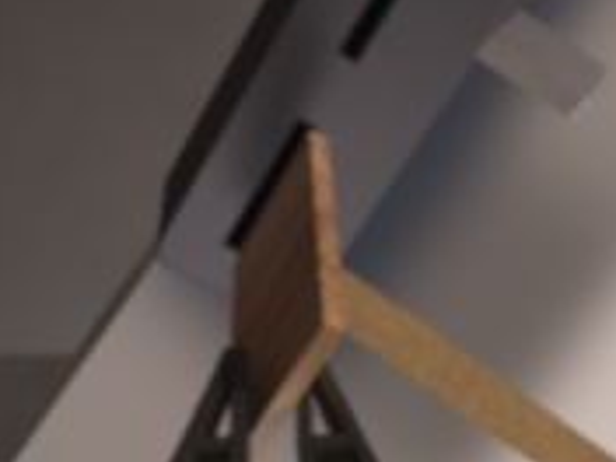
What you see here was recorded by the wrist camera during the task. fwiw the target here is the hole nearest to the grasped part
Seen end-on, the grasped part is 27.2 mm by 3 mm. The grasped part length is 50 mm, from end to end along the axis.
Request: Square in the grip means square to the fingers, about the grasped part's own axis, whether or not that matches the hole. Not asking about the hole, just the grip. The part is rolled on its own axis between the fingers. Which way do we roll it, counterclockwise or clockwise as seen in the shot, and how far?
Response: Counterclockwise, 27°

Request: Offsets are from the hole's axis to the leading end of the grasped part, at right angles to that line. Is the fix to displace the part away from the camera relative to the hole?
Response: Yes

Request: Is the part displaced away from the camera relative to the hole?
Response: No

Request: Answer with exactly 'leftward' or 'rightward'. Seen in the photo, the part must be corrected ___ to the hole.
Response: leftward

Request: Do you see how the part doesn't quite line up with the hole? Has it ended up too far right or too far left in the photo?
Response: It's ended up too far right.

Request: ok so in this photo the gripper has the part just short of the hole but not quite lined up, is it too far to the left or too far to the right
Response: too far to the right
